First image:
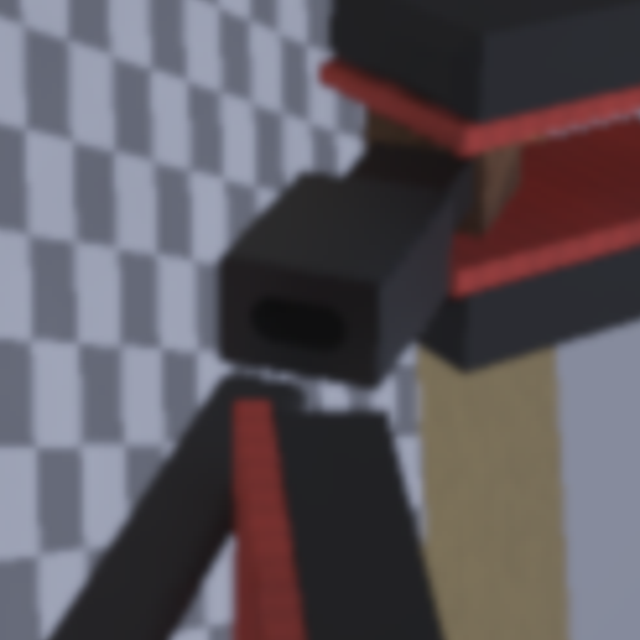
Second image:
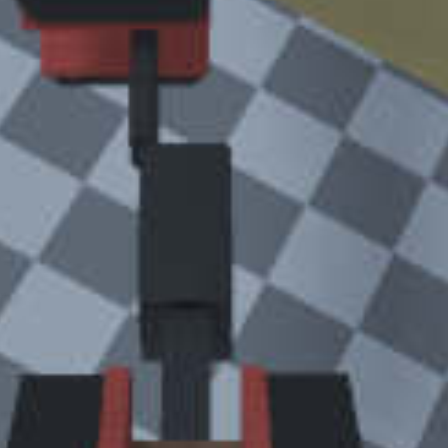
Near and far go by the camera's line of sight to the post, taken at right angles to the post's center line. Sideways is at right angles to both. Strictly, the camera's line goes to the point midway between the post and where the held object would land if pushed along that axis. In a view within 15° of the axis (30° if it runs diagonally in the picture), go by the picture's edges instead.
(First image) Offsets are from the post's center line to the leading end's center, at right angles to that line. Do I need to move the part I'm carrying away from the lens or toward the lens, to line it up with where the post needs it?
I need to move it away from the lens.
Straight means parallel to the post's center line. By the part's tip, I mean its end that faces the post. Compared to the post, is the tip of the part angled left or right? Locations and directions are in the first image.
Left.
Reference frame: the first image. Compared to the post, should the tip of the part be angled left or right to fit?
Right.
